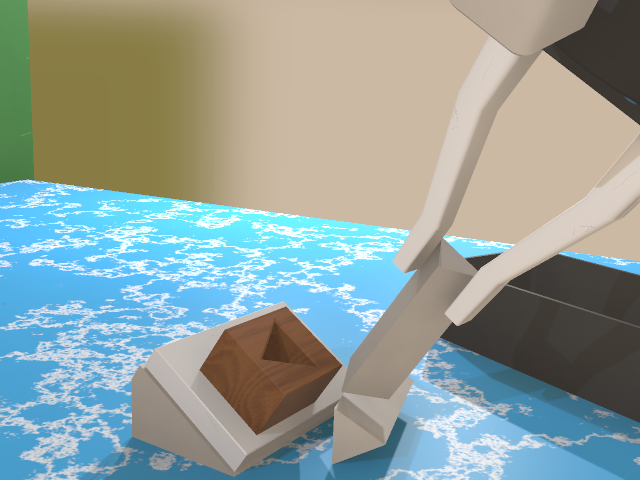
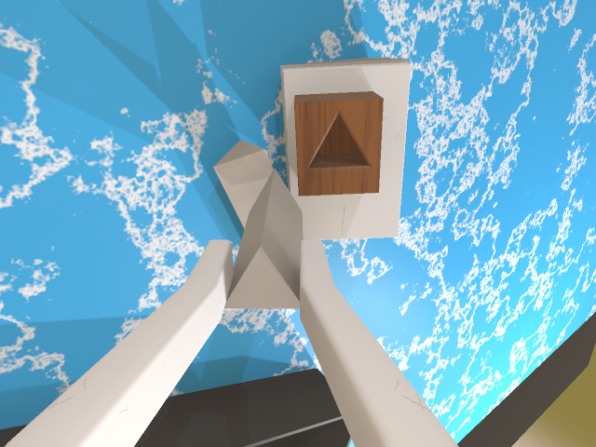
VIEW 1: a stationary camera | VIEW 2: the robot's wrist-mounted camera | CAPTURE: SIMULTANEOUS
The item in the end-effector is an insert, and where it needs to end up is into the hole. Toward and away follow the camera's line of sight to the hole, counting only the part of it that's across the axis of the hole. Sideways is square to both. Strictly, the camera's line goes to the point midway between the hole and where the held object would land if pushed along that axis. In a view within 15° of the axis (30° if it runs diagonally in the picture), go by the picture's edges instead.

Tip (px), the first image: [360, 382]
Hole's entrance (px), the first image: [285, 347]
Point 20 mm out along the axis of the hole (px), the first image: [307, 316]
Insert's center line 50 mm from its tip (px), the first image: [420, 306]
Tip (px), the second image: [275, 197]
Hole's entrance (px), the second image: [338, 150]
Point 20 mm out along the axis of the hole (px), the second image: [343, 162]
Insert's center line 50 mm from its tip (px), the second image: [268, 247]
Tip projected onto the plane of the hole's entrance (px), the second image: [275, 197]
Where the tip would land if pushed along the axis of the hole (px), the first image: [360, 382]

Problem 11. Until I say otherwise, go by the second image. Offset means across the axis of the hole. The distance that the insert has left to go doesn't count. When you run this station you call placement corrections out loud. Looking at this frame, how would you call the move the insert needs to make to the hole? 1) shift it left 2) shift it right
2

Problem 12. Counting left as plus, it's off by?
31.7 mm

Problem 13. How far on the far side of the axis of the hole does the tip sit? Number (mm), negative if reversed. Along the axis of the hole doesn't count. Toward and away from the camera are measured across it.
21.5

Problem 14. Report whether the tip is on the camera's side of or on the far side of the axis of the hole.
Far side

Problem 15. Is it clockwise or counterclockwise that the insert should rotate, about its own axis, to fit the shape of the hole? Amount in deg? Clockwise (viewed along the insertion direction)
Counterclockwise, 3°

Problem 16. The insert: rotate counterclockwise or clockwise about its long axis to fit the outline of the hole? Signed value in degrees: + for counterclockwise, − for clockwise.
3
